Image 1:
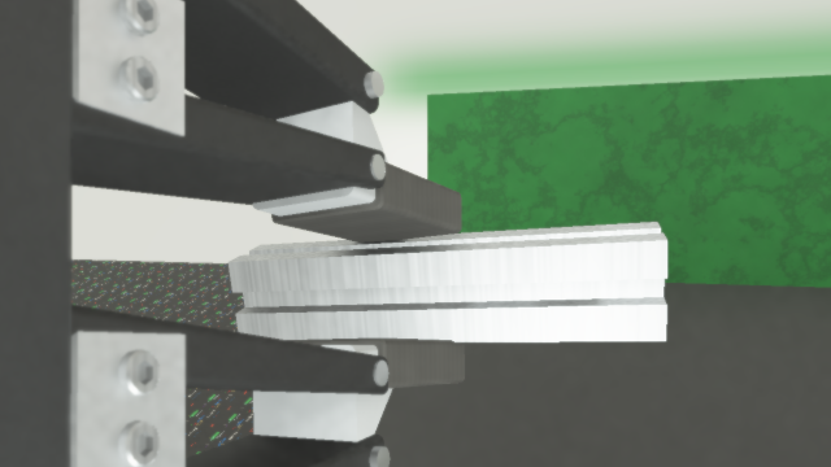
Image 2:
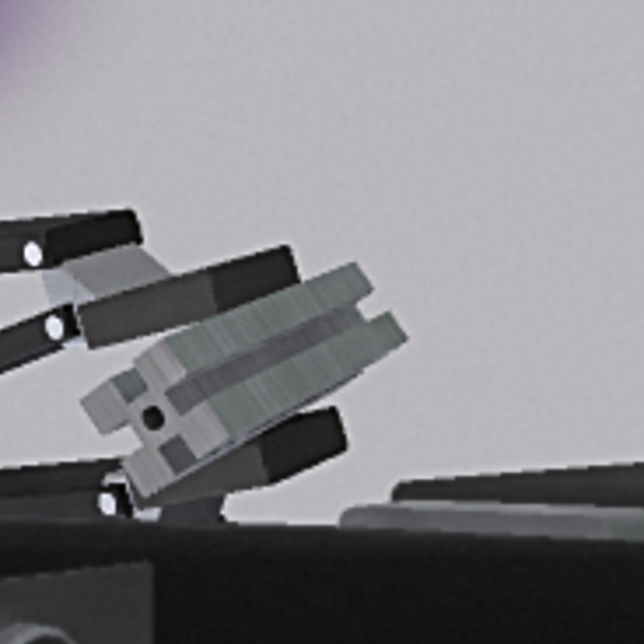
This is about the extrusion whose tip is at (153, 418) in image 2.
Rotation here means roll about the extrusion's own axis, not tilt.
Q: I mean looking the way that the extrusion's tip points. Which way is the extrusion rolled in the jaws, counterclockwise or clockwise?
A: Clockwise
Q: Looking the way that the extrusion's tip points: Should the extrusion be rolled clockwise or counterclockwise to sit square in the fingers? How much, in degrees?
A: 19.5 degrees counterclockwise
